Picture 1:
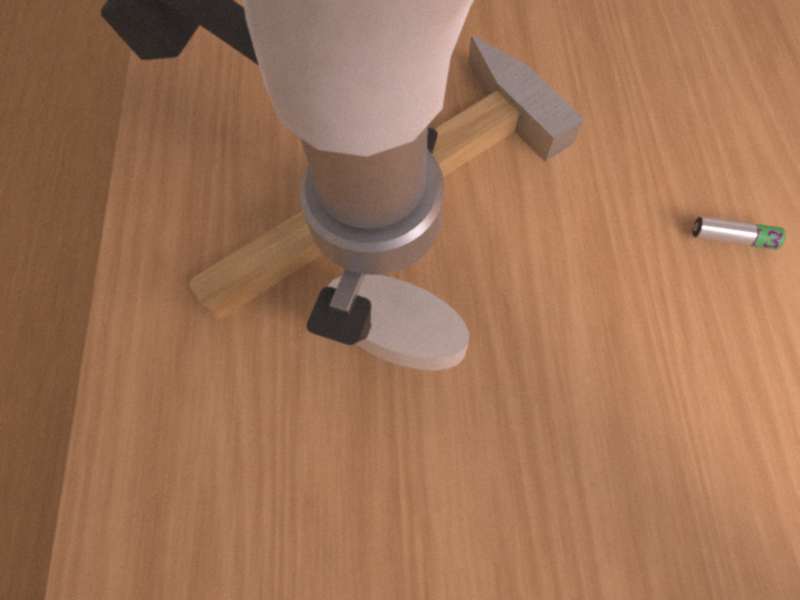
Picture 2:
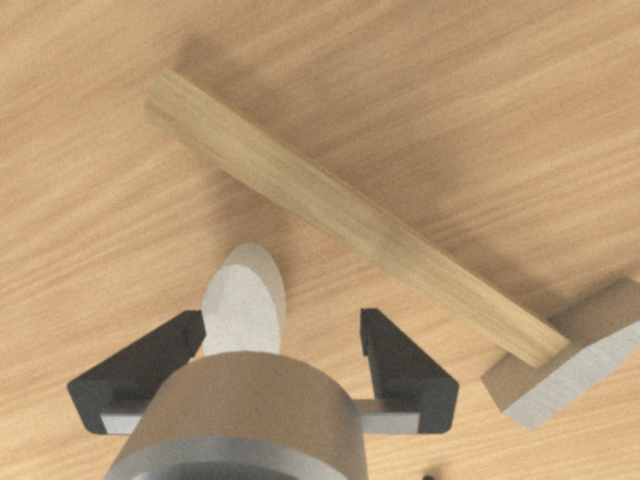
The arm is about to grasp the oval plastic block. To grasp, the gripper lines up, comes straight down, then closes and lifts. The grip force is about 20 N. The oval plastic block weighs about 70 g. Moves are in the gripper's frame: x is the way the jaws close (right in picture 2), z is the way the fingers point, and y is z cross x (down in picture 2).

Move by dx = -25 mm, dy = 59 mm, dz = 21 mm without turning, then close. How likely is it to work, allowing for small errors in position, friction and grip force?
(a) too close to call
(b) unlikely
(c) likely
a

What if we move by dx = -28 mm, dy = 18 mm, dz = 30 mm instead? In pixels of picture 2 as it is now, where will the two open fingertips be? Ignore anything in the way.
[182, 316] and [306, 314]

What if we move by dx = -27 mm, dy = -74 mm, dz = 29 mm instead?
[148, 160] and [301, 156]

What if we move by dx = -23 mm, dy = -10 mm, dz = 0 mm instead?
[153, 304] and [312, 302]

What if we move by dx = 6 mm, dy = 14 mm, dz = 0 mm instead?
[221, 345] and [371, 344]

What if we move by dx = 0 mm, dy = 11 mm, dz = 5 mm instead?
[212, 334] and [358, 333]

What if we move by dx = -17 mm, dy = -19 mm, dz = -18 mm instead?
[138, 312] and [323, 310]

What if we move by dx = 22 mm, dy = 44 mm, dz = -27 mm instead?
[246, 439] and [413, 439]
